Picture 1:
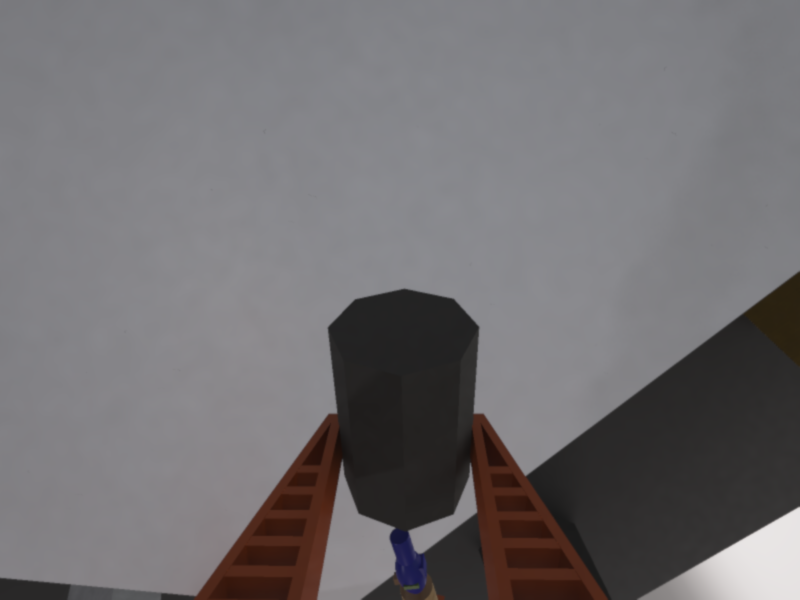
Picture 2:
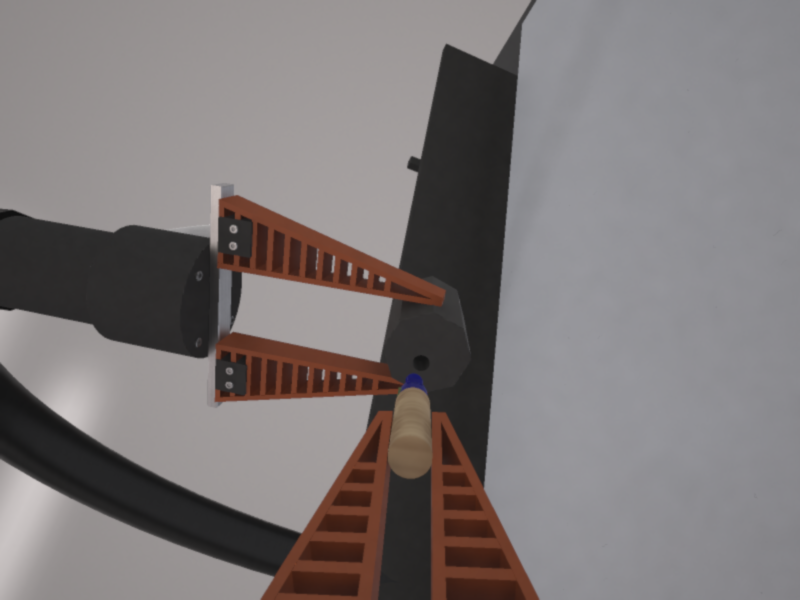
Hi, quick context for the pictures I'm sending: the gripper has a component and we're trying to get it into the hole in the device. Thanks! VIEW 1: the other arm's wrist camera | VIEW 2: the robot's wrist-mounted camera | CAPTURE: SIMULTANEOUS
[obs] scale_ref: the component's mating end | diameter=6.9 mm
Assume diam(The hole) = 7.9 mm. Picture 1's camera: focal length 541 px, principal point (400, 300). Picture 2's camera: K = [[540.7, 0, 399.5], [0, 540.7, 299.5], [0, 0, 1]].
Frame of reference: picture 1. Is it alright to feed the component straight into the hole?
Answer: Not yet. Tilt the component's tail end 11° left, pivoting on its tip. Move the component 1.8 mm left and 3.2 mm away from the camera. Then slide it straight in.
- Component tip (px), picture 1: (399, 535)
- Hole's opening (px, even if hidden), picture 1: (391, 482)
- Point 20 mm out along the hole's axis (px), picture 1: (393, 521)
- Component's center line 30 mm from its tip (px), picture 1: (416, 586)
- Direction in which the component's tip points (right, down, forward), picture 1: [-0.21, -0.84, -0.50]
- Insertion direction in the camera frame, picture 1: [-0.02, -0.85, -0.53]
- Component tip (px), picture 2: (413, 381)
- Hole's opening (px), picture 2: (421, 363)
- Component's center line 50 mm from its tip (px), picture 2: (411, 424)
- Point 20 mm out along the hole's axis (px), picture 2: (420, 383)
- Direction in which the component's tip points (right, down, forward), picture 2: [0.04, -0.13, 0.99]
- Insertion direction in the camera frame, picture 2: [0.05, -0.31, 0.95]
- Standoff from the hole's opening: 23.0 mm
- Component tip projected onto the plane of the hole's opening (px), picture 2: (414, 358)
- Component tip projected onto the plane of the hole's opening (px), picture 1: (397, 489)

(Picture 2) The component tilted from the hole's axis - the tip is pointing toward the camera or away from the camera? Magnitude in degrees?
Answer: Away, 11°

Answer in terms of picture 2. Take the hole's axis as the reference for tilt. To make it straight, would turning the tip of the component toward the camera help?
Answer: Yes

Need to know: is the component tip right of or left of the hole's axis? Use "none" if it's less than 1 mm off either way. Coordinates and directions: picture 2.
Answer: Left

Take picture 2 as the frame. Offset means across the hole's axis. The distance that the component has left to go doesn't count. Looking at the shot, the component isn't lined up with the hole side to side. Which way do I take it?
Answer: Right
